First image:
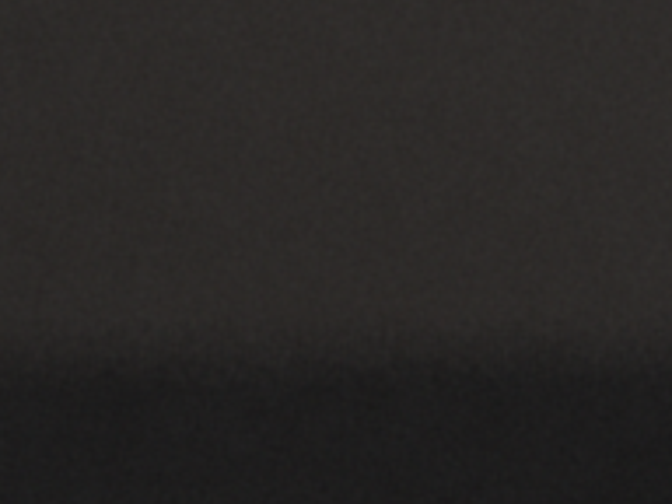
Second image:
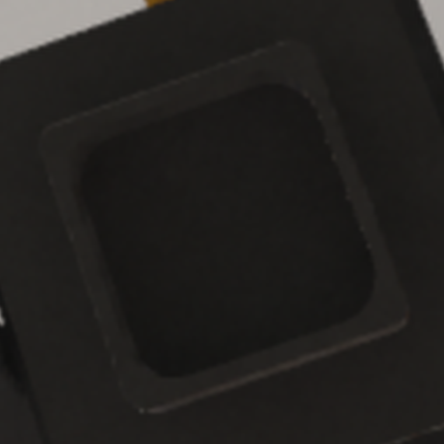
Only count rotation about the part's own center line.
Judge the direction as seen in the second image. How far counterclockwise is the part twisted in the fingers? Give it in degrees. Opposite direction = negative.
0
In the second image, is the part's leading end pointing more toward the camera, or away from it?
toward
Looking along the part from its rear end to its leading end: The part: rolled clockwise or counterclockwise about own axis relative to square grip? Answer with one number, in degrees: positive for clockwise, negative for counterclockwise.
0
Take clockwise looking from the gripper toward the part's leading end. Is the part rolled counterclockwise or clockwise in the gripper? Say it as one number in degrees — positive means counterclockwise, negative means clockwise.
0
